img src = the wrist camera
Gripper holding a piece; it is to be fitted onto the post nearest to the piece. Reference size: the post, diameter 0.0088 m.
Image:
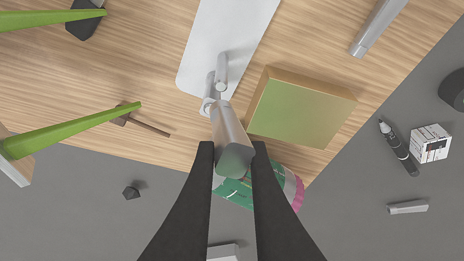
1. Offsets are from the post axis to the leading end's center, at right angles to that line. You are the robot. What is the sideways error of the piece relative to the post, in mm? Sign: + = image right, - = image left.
+1.2 mm

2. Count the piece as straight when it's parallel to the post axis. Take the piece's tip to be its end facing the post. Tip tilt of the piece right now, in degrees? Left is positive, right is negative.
+8°

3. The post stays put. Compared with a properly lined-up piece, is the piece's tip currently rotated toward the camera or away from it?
The tip is rotated 10° away from the camera.

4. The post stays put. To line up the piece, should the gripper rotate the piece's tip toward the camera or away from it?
Rotate the tip 10° toward the camera.

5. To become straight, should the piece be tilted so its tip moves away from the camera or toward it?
It should be tilted so its tip moves toward the camera.
